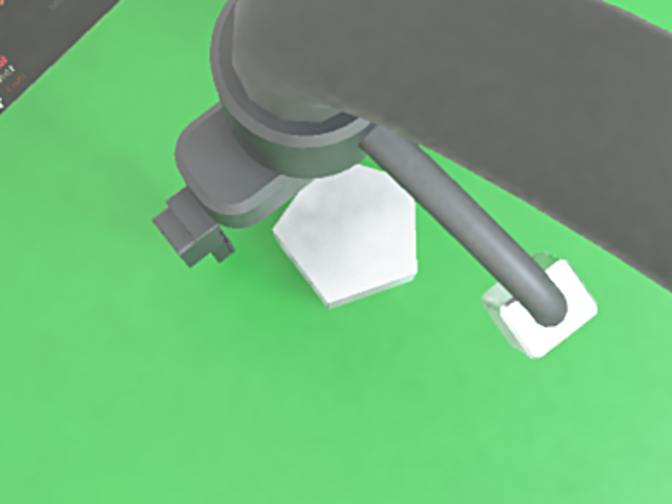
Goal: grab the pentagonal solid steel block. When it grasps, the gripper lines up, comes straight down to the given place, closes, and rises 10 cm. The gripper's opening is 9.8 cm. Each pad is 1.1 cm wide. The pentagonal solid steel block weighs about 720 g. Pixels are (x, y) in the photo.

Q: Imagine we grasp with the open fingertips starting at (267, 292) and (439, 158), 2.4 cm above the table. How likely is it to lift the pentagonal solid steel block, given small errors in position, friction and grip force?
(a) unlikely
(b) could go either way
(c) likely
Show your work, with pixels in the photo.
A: Way in: clear.
The fingers overlap it by 0.8 cm from their tips.
Width at the pads: 6.2 cm
Once gripped, the pads press on it head-on.
Weight: about 720 g
Center of mass: (350, 232), 0.4 cm horizontally from the middle of where it's gripped
The pads can hold that.
Answer: c
